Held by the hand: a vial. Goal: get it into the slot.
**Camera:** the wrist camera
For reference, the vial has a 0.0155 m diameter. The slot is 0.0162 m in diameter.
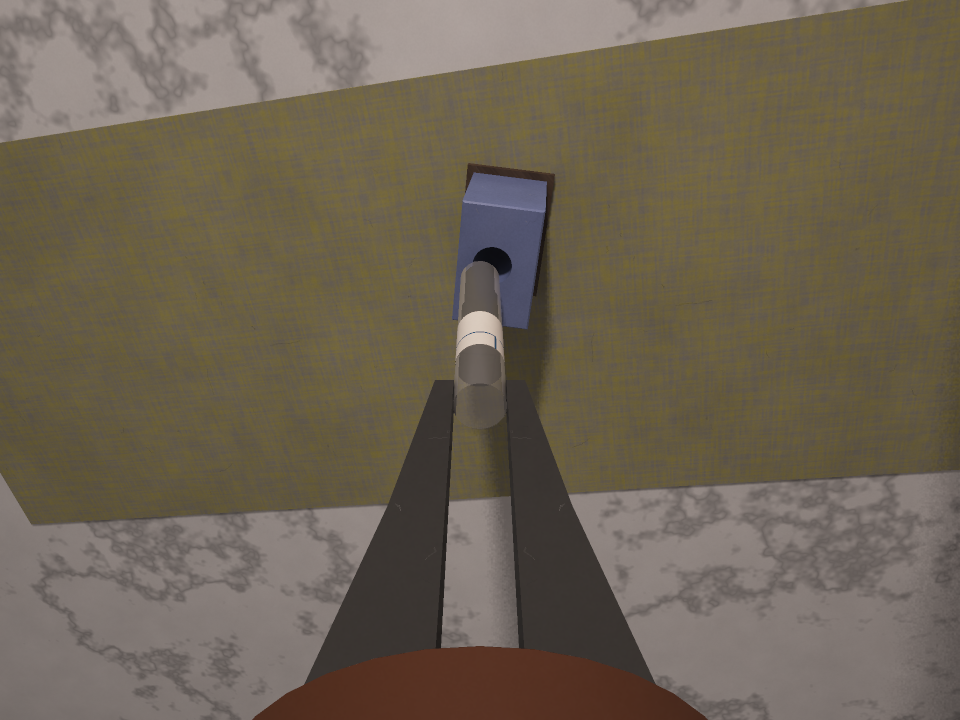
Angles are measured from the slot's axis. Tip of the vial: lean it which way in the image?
Right
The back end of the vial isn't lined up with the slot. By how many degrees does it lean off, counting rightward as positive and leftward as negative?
+5°
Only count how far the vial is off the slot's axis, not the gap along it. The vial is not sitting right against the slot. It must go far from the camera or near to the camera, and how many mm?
Near to the camera, by 3.1 mm.
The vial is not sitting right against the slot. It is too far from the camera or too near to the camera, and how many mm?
Too far from the camera, by 3.1 mm.
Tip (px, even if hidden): [480, 278]
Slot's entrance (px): [492, 265]
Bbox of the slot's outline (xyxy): [472, 247, 511, 284]
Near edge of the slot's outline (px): [496, 247]
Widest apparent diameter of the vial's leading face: 35 px
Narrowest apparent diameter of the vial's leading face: 32 px
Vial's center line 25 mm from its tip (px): [480, 304]
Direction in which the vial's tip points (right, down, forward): [0.00, -0.49, 0.87]
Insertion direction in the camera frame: [0.09, -0.49, 0.87]
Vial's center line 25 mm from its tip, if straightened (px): [473, 304]
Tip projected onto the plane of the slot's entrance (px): [481, 270]
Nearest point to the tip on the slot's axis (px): [490, 273]
